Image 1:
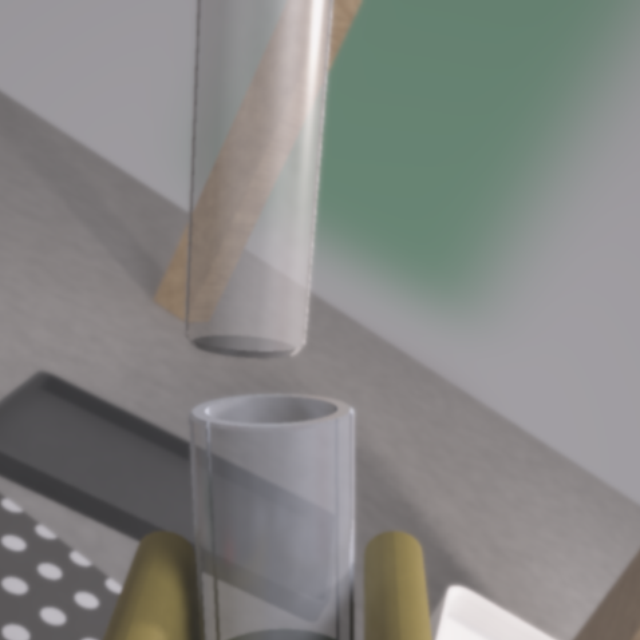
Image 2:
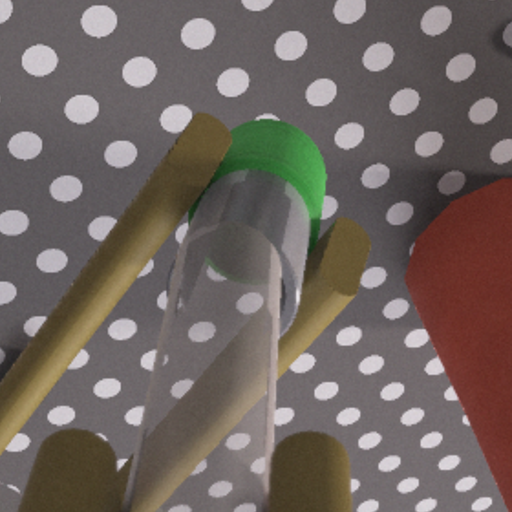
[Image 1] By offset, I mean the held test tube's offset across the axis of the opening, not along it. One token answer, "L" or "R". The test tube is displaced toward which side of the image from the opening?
L
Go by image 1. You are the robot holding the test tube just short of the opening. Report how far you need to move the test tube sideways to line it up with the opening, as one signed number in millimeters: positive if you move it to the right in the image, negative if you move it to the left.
+3 mm
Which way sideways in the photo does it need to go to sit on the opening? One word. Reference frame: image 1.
right
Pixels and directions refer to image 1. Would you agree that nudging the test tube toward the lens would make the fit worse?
No
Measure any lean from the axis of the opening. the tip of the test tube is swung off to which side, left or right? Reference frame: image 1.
left
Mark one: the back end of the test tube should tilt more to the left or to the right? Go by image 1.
left
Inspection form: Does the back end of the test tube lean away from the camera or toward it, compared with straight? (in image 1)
The back end leans 4° toward the camera.
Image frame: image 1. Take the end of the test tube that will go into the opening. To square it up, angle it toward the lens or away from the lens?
Toward the lens
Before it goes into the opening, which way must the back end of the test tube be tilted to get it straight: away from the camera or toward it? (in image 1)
The back end must be tilted 4° away from the camera.
